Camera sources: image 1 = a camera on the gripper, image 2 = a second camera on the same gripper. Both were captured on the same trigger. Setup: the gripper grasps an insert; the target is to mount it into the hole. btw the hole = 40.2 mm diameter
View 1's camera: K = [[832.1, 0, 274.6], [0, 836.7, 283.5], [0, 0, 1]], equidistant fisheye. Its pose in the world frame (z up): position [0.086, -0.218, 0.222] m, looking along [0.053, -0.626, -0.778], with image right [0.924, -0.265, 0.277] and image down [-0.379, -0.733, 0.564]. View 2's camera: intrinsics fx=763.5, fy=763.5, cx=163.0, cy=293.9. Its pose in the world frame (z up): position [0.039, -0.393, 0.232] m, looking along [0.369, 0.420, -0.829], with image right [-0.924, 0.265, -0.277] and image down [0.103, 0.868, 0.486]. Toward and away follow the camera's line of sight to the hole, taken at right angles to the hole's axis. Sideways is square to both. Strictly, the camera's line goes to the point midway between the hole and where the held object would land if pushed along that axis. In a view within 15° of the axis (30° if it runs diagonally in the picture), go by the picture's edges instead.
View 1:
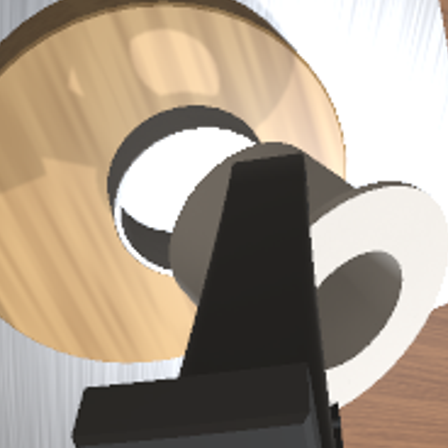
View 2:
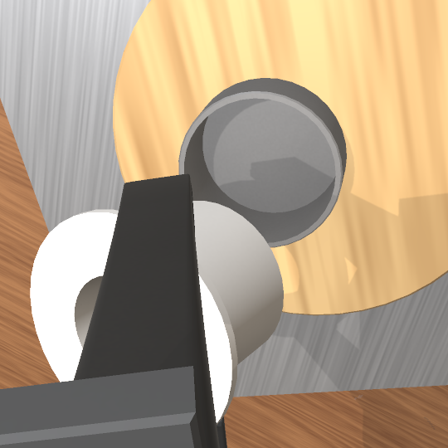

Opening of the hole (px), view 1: (198, 206)
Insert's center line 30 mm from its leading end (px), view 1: (339, 303)
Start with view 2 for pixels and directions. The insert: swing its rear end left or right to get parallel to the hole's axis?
Right
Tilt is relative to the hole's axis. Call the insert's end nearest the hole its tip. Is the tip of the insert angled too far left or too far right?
Too far right
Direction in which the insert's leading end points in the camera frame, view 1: [-0.59, -0.52, 0.62]
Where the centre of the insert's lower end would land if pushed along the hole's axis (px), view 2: (238, 220)
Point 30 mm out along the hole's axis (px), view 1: (226, 272)
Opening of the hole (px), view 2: (257, 174)
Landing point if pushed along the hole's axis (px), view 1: (213, 154)
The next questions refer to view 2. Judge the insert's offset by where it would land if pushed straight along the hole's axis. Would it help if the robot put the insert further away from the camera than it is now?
No
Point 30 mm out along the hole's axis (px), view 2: (235, 220)
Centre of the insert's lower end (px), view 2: (210, 280)
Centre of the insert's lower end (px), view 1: (249, 226)
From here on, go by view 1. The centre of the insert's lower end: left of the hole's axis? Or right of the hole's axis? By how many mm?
Right, 9 mm
